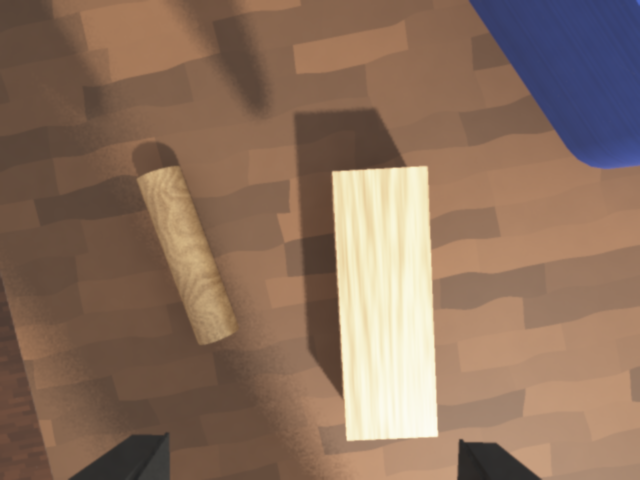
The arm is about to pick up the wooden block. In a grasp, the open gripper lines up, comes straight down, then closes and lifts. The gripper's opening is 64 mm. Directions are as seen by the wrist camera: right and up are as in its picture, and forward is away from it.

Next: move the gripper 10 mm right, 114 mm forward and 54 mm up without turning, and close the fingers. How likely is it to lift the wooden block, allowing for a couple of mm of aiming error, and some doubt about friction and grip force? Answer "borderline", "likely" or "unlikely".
unlikely

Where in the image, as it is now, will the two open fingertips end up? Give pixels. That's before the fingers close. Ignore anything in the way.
(270, 228) and (407, 231)
